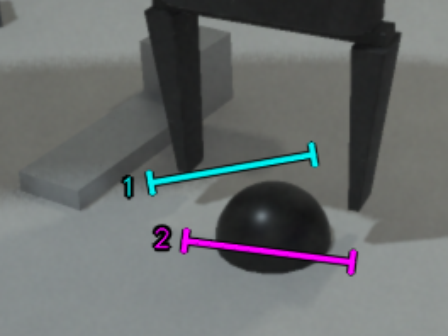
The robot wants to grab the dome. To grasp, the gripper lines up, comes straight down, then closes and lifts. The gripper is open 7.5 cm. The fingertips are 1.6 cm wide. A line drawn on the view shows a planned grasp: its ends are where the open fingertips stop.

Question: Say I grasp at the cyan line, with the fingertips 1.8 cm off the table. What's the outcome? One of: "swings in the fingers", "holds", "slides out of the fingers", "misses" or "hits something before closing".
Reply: misses
